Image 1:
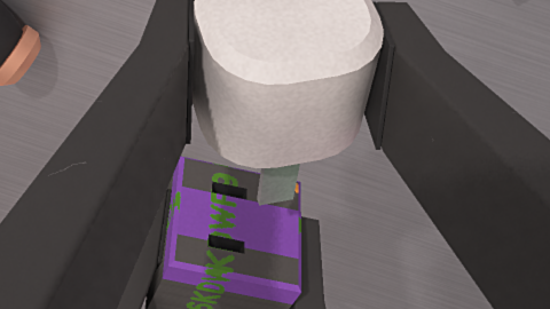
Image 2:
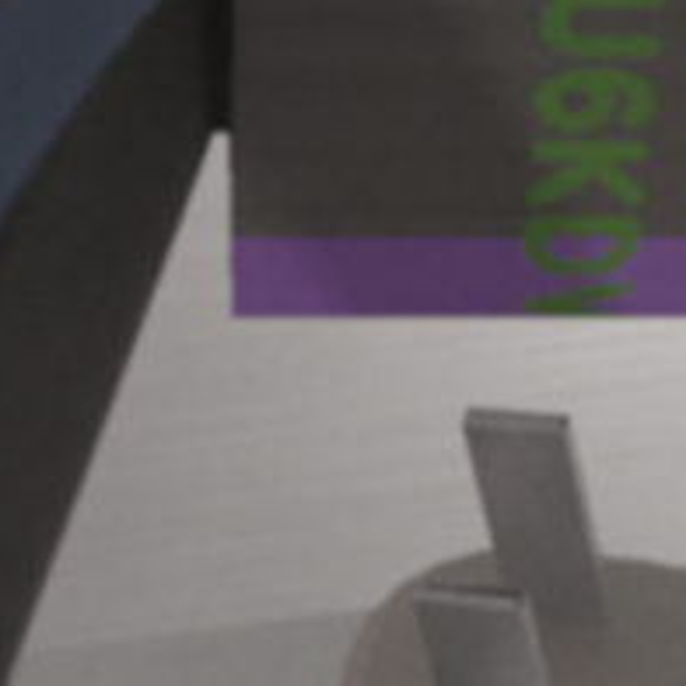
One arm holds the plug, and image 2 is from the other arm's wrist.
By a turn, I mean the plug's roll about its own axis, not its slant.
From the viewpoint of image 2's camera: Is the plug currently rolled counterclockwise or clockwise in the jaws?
Clockwise
